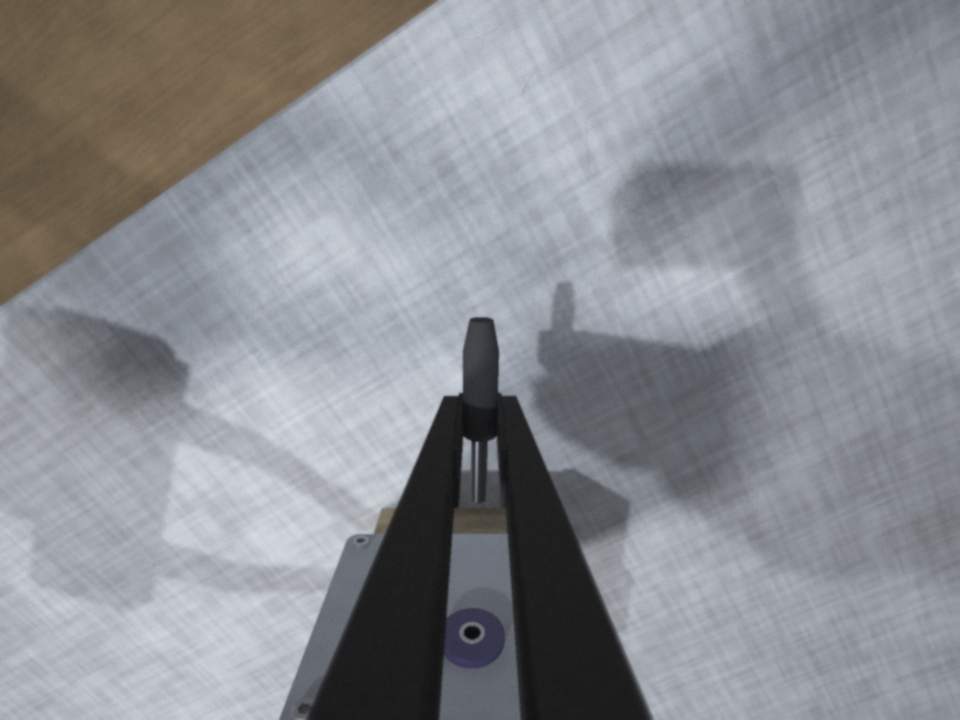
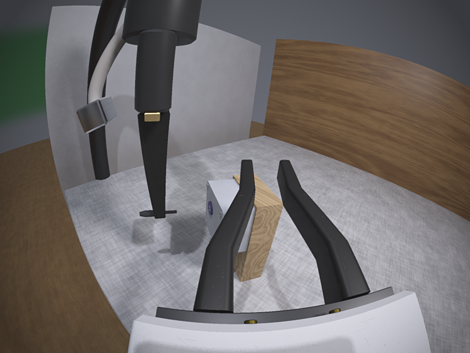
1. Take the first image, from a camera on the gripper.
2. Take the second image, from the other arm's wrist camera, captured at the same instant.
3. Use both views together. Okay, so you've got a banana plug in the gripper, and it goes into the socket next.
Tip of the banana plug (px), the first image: (478, 500)
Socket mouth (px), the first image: (472, 632)
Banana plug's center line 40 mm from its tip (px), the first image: (481, 343)
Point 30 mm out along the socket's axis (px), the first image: (471, 538)
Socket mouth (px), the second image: (209, 208)
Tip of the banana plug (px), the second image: (176, 211)
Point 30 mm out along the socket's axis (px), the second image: (185, 210)
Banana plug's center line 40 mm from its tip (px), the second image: (143, 213)
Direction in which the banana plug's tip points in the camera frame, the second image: [0.94, -0.05, 0.34]
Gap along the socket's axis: 39.9 mm
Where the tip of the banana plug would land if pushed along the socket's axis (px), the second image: (209, 208)
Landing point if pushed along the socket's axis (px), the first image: (478, 626)
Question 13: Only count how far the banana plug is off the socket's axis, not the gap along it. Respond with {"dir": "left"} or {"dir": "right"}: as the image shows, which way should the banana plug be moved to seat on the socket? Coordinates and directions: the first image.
{"dir": "left"}
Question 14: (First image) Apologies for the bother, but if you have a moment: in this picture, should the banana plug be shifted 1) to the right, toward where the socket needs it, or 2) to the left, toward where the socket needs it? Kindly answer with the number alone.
2
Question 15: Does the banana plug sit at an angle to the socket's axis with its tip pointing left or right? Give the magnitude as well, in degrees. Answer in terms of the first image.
Left, 1°
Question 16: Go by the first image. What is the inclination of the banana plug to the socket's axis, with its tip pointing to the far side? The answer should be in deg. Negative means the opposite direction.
0
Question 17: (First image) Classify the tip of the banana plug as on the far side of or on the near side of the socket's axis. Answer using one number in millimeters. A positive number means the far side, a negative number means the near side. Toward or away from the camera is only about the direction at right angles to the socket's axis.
+1.9
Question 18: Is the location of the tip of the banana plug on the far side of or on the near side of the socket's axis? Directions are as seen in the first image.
Far side
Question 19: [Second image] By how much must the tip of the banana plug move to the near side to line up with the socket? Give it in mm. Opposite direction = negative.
+2.5
